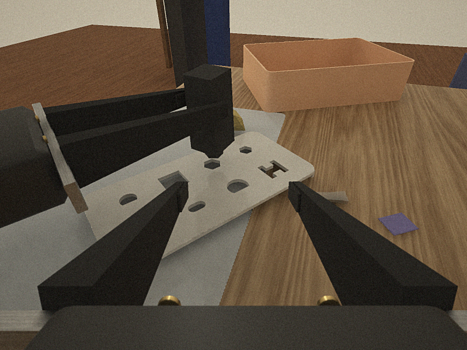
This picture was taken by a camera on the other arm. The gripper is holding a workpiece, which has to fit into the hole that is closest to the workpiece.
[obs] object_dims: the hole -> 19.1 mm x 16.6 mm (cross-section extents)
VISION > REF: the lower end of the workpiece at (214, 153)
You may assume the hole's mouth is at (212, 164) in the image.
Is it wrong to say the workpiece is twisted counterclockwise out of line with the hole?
No
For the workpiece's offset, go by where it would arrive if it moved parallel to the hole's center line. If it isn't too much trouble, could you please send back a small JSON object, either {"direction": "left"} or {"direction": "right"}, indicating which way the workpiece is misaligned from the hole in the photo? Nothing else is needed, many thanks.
{"direction": "right"}
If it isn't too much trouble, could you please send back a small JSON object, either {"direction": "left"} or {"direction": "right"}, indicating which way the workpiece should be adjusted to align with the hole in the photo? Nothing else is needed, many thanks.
{"direction": "left"}
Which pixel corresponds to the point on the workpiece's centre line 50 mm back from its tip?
(210, 108)
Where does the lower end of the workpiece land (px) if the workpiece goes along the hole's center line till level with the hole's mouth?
(214, 163)
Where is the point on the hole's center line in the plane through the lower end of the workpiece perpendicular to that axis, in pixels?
(211, 154)
